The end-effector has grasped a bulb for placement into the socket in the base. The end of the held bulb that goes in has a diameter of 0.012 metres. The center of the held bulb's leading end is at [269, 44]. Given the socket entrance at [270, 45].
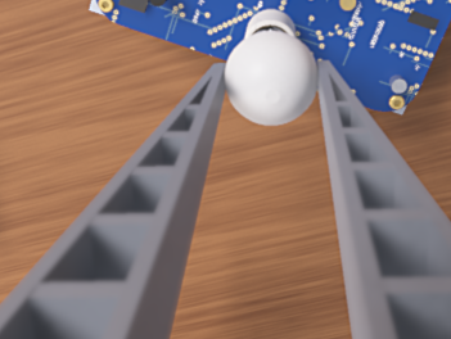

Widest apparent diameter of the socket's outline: 44 px
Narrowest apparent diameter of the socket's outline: 42 px
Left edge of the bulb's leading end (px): [250, 43]
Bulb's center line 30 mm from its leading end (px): [271, 83]
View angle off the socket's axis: 18°
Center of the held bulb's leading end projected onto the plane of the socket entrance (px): [269, 44]
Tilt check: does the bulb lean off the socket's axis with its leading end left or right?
Left
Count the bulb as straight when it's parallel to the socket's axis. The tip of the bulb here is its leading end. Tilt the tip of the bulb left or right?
Right
